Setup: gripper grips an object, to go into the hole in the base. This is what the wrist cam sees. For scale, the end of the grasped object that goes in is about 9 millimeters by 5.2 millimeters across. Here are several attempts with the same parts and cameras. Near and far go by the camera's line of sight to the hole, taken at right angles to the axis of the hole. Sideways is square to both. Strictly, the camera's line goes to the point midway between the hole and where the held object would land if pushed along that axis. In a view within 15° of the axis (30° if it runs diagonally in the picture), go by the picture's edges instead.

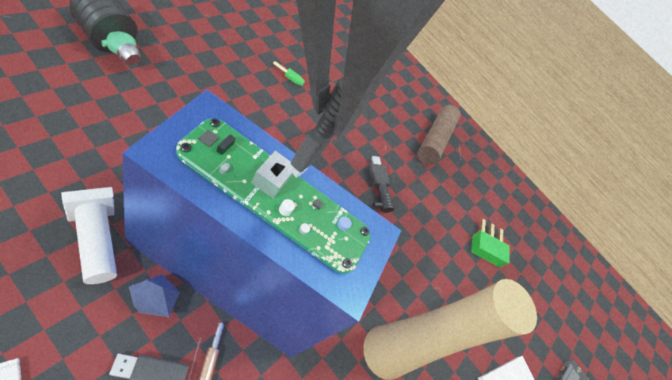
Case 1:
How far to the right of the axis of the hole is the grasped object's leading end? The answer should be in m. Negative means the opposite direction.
0.0098
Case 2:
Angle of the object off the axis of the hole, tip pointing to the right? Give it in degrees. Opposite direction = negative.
-1
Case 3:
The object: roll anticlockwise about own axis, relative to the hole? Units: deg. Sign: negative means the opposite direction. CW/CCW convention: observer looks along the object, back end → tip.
-8
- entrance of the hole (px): [277, 168]

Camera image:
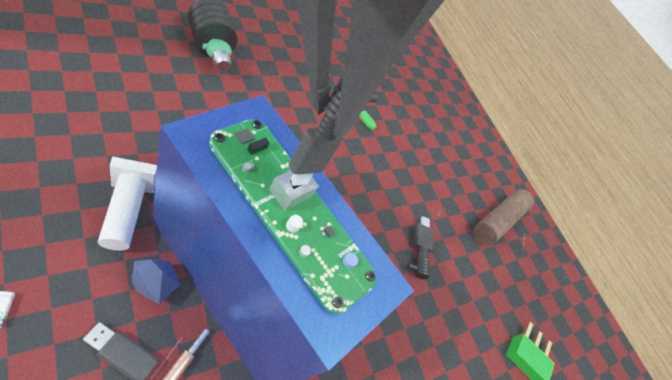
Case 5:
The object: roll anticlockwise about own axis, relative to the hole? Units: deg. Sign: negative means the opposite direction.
-17
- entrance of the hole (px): [297, 181]

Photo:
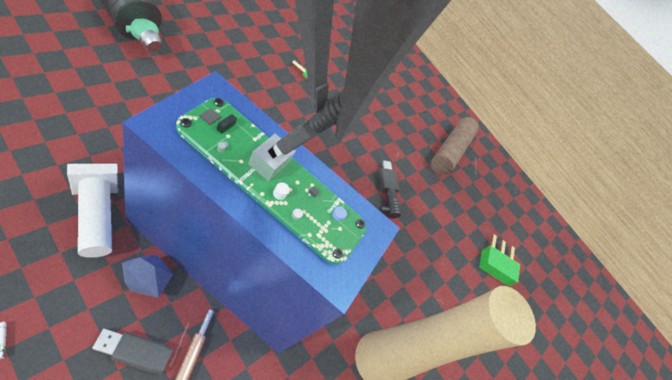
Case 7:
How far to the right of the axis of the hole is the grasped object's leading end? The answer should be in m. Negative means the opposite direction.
0.0016
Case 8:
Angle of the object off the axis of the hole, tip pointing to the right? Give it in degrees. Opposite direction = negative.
-18
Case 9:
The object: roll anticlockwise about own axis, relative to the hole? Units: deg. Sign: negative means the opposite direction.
-2
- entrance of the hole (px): [274, 151]

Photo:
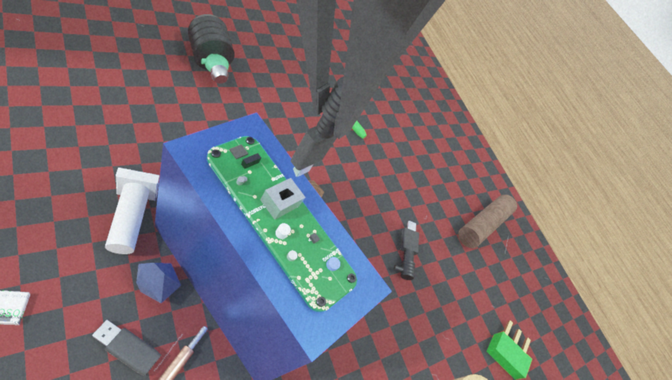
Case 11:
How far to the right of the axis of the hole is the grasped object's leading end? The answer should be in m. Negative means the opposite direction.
0.0000
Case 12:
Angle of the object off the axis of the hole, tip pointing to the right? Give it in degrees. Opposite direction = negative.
0
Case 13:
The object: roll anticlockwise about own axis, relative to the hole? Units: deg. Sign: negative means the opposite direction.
0
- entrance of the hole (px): [285, 193]

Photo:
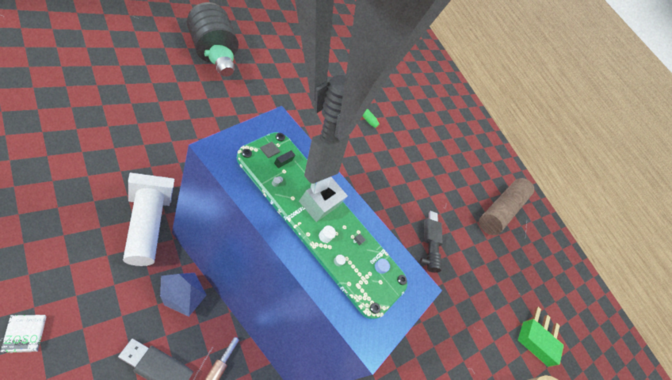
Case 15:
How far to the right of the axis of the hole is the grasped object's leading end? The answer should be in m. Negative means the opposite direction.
-0.0055
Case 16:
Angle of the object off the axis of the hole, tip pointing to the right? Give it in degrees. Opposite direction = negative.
15
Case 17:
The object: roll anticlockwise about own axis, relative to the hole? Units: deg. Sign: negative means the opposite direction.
-11
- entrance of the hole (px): [327, 193]

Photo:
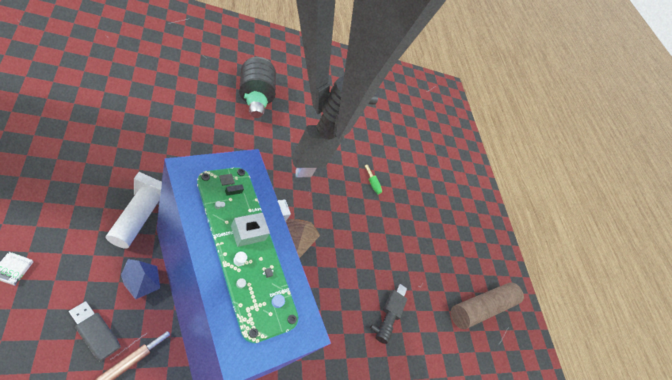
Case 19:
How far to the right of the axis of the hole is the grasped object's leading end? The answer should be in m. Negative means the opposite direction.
0.0092
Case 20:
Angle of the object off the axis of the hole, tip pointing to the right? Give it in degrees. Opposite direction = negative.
2
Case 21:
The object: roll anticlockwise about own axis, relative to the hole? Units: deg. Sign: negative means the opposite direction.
-7
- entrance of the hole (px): [252, 225]

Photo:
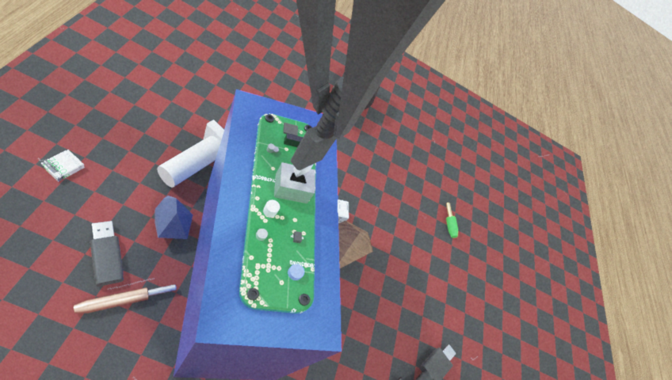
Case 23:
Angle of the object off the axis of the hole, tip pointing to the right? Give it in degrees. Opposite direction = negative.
0
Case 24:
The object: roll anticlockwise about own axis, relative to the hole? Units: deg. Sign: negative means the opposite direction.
40
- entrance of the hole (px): [298, 177]
